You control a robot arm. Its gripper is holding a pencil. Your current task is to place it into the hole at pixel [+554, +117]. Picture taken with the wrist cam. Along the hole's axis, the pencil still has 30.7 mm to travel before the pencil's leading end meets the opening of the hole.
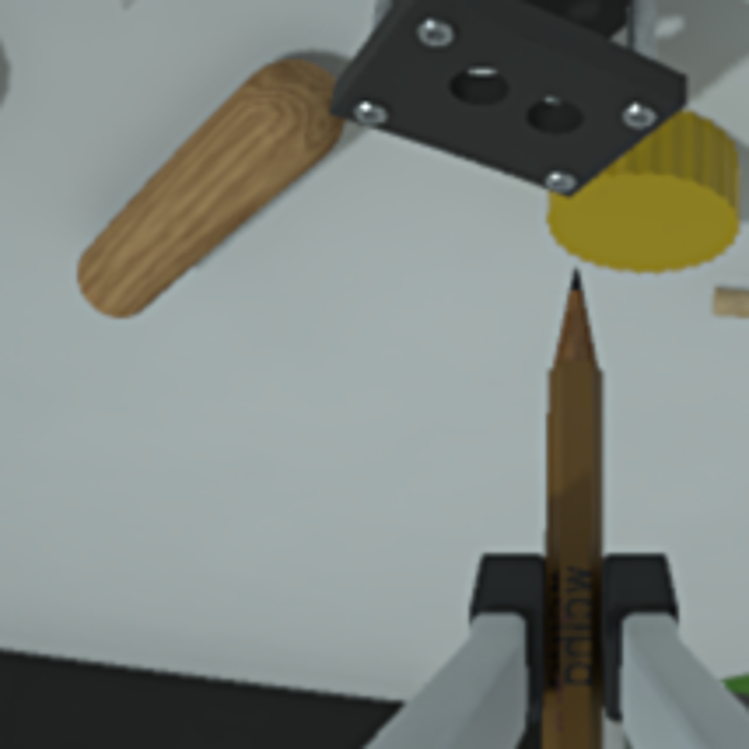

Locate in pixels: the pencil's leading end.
[576, 269]
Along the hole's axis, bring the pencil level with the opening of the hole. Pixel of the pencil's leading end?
[585, 108]
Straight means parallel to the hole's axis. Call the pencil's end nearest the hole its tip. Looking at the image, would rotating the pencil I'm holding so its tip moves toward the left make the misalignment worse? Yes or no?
Yes
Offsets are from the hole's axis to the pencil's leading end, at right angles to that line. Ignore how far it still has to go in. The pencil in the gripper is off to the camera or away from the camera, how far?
To the camera, 2.9 mm.
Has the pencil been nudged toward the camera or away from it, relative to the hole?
Toward it
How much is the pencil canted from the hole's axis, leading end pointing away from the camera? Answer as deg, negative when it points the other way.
0
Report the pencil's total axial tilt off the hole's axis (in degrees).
2
